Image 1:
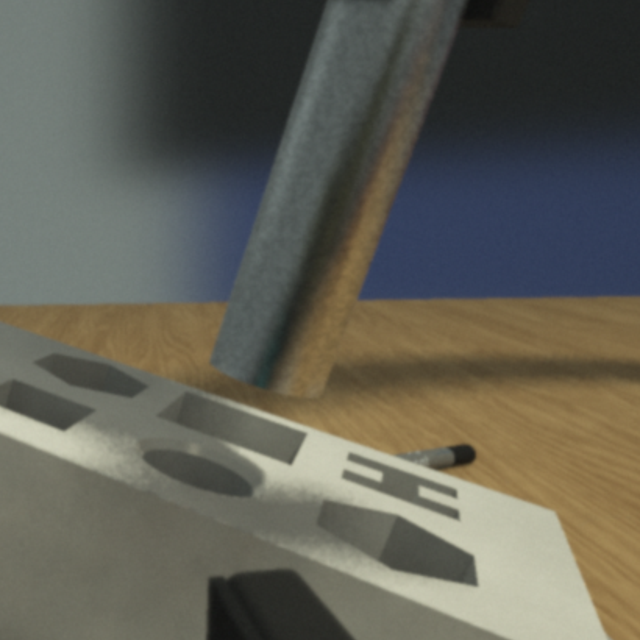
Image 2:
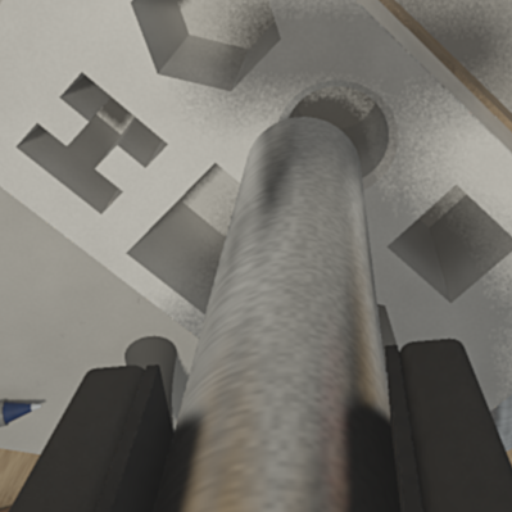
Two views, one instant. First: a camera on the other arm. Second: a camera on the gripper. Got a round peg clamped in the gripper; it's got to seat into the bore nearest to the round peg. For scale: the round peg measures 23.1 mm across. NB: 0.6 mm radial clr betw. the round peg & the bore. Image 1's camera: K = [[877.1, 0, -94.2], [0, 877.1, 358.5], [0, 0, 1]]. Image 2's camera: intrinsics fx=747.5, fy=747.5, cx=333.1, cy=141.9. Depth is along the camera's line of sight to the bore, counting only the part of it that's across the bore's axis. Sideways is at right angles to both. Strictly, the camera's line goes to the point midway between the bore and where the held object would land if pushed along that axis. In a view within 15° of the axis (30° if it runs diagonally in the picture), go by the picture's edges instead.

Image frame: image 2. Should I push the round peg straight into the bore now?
Not yet. Shift the round peg 7 mm right and 1 mm to the far side. Then push it straight in.
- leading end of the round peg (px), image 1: x=264, y=376
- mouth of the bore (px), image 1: x=199, y=465
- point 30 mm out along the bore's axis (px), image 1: x=243, y=336
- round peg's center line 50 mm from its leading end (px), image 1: x=347, y=138
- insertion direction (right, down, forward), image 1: [-0.20, 0.93, 0.30]
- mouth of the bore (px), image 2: x=337, y=139
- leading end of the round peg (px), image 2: x=303, y=171
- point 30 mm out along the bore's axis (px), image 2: x=339, y=193
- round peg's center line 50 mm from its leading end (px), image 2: x=293, y=310
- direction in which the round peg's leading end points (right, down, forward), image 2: [-0.01, -0.35, 0.94]
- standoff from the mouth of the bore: 22 mm
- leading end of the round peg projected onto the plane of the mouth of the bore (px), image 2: x=306, y=133
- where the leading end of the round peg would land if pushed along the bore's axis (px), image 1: x=231, y=471
